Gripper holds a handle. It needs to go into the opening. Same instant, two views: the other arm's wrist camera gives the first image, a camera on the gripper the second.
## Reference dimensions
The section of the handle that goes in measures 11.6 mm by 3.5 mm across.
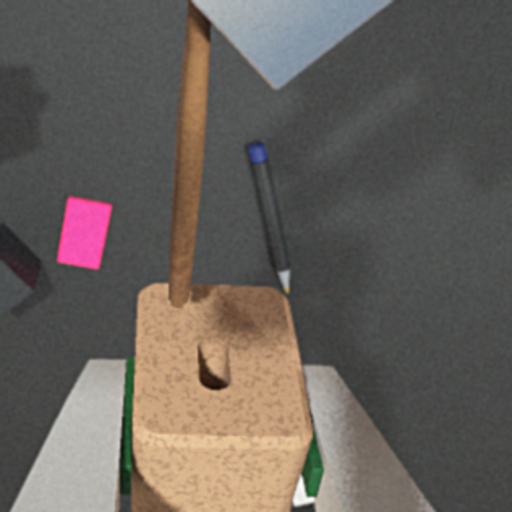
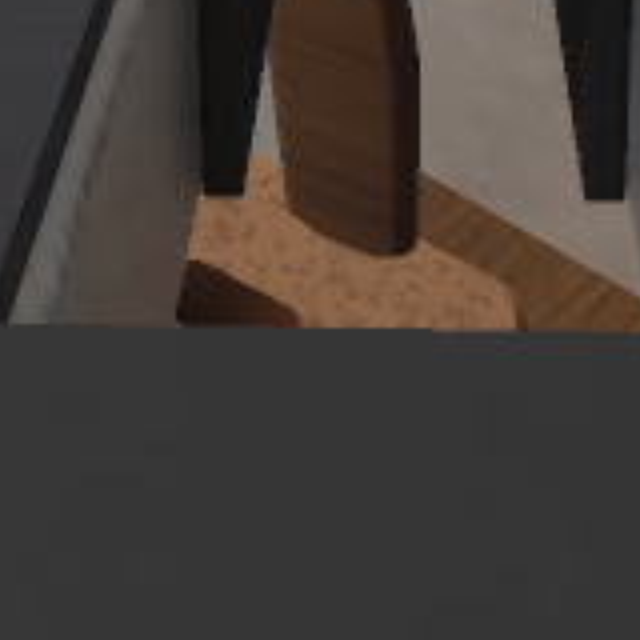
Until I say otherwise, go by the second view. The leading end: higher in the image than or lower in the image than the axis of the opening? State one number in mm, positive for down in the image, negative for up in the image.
-4.2
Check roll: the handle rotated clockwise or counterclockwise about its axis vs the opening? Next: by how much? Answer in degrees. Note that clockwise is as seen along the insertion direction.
0°
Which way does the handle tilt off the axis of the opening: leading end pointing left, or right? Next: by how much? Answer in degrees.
14° right
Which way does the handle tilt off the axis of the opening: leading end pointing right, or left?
right
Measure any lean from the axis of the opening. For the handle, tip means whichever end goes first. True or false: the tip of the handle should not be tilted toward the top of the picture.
False
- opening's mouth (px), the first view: (213, 363)
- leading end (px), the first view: (177, 292)
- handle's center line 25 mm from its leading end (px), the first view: (185, 194)
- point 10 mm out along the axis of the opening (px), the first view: (218, 322)
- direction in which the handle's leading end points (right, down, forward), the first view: [-0.01, 0.48, 0.88]
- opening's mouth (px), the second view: (232, 313)
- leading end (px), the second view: (352, 235)
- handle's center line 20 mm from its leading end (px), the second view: (347, 139)
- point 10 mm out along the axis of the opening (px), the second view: (253, 286)
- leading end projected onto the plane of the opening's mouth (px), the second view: (323, 270)
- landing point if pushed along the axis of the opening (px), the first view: (174, 341)
